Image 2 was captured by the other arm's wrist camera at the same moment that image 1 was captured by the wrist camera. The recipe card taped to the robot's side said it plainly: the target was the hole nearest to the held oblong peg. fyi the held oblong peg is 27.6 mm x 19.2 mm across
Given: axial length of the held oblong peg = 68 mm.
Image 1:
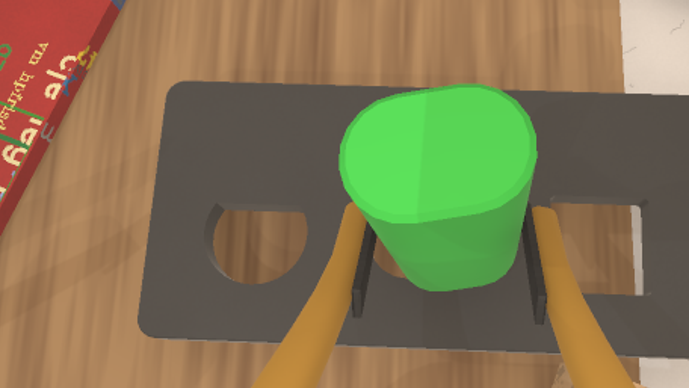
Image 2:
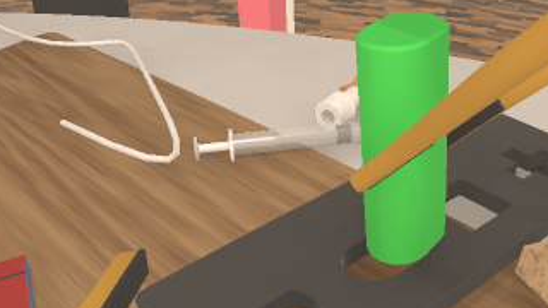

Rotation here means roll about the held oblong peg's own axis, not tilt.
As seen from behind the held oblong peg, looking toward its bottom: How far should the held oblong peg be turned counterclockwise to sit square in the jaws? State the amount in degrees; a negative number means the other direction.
-10
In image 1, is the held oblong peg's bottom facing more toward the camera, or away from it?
away
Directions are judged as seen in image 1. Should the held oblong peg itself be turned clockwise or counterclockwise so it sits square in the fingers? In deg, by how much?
10° clockwise
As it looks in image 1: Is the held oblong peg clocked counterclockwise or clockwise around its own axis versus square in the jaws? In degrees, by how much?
10° counterclockwise
